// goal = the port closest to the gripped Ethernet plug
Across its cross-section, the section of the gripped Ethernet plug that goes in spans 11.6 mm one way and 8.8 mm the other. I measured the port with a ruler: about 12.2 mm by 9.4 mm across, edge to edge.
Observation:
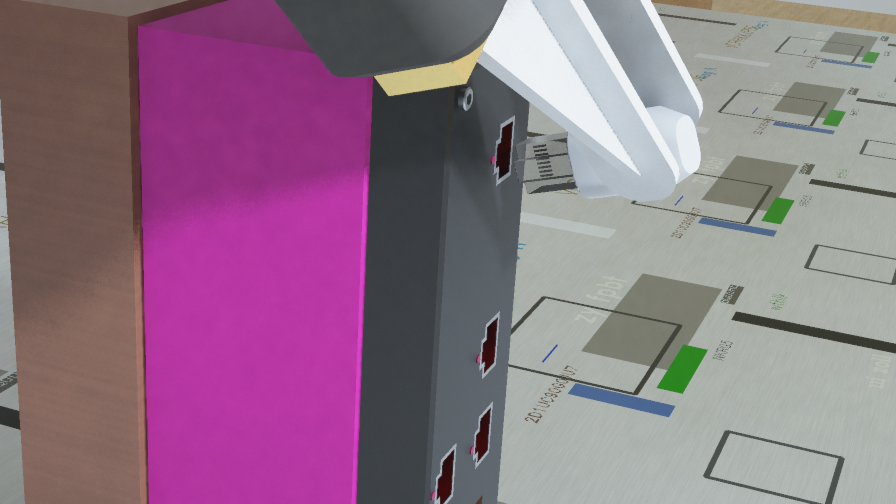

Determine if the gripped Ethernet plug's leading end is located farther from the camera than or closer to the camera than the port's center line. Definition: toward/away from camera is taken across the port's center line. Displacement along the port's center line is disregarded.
Farther
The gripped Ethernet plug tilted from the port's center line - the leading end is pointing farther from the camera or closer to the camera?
Farther
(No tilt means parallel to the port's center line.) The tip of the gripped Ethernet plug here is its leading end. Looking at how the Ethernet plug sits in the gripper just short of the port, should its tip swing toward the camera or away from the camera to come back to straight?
Its tip should swing 16.2° toward the camera.
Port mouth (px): (505, 150)
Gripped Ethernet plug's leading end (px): (527, 165)
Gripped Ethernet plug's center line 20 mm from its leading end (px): (604, 155)
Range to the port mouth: 31.2 cm
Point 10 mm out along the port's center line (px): (547, 157)
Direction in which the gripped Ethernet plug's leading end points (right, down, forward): [-0.80, 0.08, 0.59]
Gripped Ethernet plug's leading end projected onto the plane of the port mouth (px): (507, 162)
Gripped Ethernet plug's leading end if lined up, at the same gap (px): (526, 153)
